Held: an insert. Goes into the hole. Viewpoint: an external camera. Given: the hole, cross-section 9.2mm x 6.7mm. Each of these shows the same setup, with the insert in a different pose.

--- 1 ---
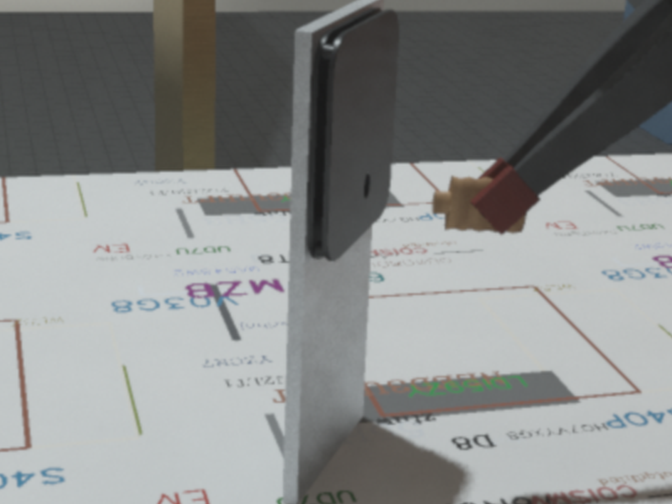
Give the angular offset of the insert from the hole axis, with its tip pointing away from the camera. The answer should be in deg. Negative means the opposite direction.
-26.1

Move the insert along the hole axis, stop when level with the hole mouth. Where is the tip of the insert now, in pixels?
x=363, y=191

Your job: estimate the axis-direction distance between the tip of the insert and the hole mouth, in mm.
25 mm

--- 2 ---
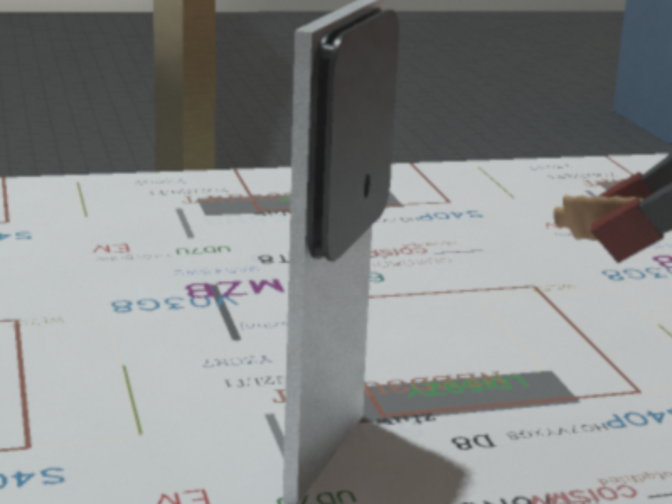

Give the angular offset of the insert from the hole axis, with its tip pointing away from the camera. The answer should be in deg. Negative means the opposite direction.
16.8

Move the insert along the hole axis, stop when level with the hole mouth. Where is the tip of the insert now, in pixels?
x=367, y=188

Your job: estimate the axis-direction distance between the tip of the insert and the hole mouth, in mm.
66 mm

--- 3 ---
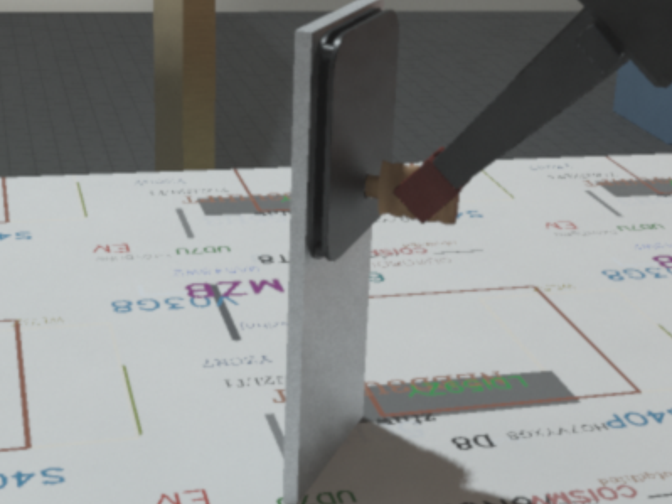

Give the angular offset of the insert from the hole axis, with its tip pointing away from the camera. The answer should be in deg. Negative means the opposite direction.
0.0

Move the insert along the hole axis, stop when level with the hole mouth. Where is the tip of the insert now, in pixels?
x=367, y=185

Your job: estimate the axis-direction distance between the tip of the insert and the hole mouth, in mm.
0 mm

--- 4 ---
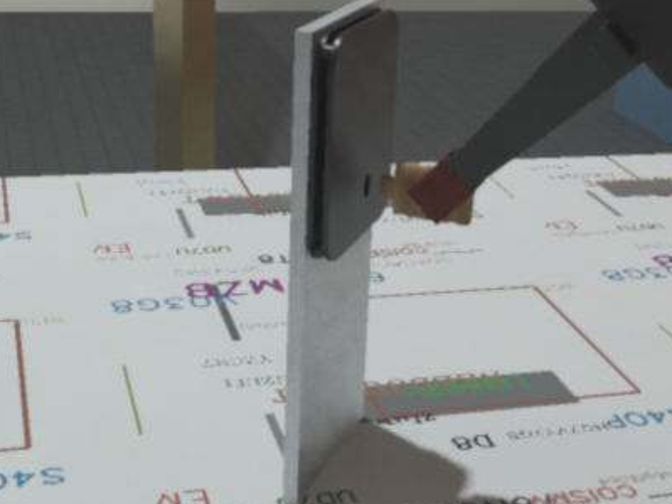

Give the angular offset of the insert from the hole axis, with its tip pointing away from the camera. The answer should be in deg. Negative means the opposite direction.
1.3

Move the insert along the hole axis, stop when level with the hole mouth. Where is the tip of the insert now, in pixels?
x=366, y=183

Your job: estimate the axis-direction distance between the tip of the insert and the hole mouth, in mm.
6 mm

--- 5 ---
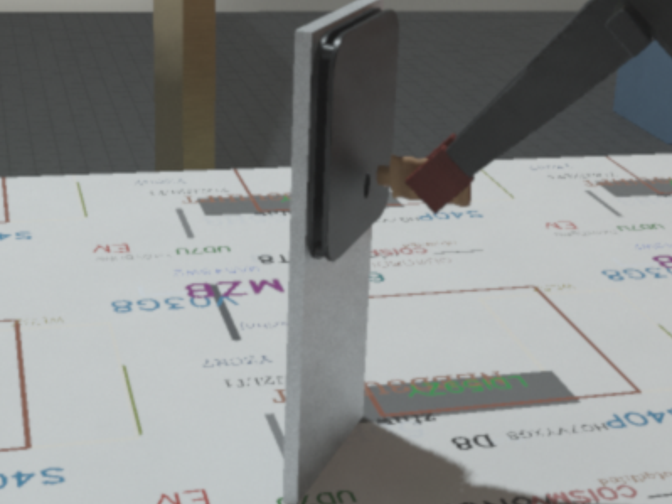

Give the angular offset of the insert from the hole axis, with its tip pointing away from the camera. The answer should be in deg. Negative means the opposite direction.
-3.3

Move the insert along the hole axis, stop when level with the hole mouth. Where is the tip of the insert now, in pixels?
x=369, y=173

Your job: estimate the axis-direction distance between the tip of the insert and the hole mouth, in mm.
3 mm

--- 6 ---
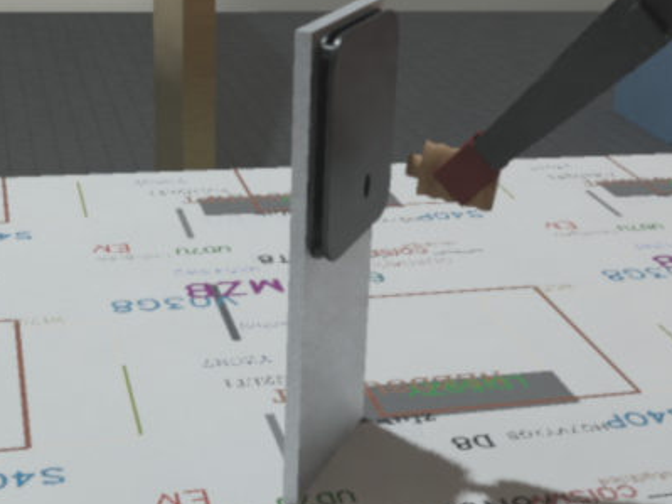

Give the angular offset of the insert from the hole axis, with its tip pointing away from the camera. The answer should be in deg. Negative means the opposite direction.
-2.4

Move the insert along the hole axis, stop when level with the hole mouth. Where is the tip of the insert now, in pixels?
x=378, y=160

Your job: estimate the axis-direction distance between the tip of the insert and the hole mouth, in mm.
11 mm

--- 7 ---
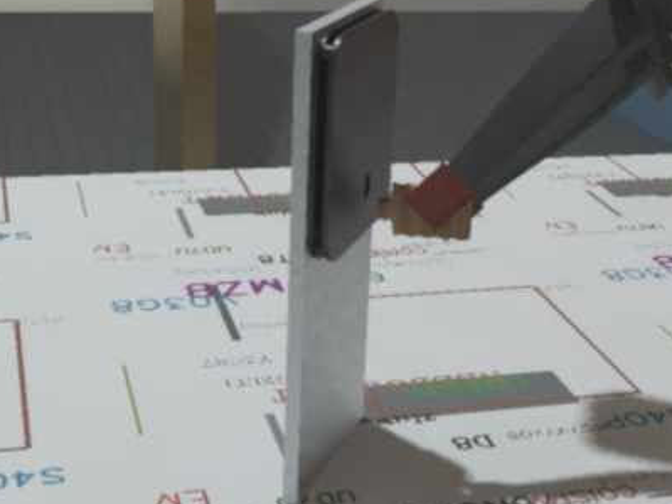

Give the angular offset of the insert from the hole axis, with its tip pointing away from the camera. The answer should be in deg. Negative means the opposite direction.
0.8

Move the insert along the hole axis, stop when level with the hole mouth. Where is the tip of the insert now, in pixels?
x=367, y=206

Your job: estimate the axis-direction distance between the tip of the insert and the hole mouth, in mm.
4 mm

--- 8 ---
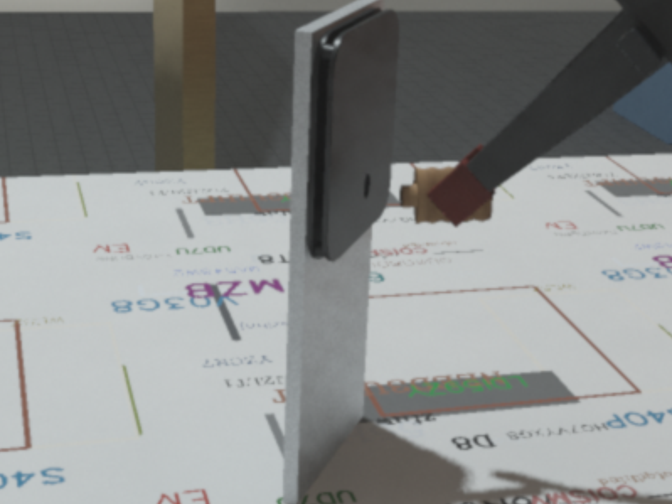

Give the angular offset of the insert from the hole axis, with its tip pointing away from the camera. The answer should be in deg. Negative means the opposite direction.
-31.1

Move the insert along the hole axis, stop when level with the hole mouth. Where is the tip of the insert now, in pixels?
x=366, y=191

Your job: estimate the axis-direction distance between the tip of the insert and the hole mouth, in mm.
13 mm
